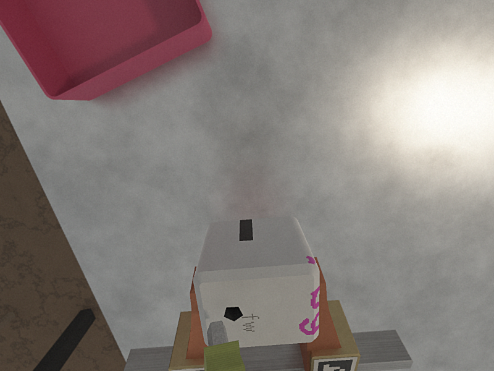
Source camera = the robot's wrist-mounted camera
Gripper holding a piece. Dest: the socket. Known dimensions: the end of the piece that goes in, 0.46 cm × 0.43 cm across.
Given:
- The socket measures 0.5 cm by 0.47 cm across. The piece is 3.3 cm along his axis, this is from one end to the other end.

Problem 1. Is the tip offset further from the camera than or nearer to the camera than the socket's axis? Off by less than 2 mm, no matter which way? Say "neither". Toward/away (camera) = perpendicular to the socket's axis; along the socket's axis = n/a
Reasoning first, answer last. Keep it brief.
Tip at (216, 327), socket at (233, 313)
Gap along the axis ≈ 3.7 mm
Pushed straight in, it lands at (217, 314)
Its miss has a component of 1.9 px further from the camera
Scale that way ≈ 3.08 px/mm
Offset = 1.9 / 3.08 = 0.6 mm
Final answer: neither
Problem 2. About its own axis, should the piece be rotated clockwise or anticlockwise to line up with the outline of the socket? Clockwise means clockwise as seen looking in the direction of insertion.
Anticlockwise
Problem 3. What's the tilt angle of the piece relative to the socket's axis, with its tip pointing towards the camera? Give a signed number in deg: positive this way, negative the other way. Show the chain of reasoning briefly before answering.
If it were straight, the piece would be seen about 49° from end-on
It's seen about 50° from end-on
Its back end leans 50 - 49 = 1° further from the camera, so its tip points nearer to the camera
Final answer: 1
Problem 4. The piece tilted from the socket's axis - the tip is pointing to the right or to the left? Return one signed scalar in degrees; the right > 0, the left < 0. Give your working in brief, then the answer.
Tip at (216, 327)
10 mm back along its center line: (223, 369)
If it were straight, that would be at (211, 369)
The difference has a component of 11.7 px to the right
At about 4.94 px/mm, that's 11.7 / 4.94 = 2.4 mm
Its back end leans asin(2.4 / 10) = 14° that way, so its tip points to the left
Final answer: -14
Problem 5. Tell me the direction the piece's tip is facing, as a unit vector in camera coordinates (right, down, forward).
[-0.25, -0.35, 0.90]
